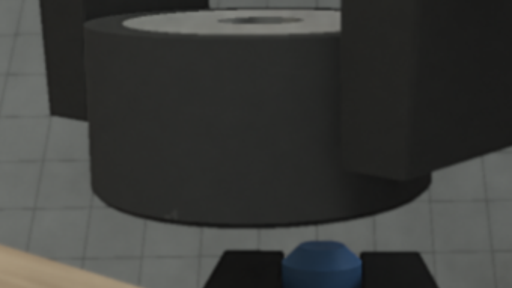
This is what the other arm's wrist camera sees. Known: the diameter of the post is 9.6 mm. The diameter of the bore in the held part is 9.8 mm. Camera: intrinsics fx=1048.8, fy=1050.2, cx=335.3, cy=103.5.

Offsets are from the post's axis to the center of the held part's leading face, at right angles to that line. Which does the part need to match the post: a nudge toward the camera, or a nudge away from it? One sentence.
It needs a nudge away from the camera.
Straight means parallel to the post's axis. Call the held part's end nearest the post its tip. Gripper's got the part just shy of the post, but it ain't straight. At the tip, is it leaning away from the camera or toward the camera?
Away
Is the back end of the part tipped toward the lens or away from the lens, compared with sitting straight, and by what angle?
Toward the lens, 5°
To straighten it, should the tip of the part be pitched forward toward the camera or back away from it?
The tip should be pitched forward toward the camera.
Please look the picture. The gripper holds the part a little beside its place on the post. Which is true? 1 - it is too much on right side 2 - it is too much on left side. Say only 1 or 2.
2
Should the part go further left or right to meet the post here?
right
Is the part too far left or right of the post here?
left
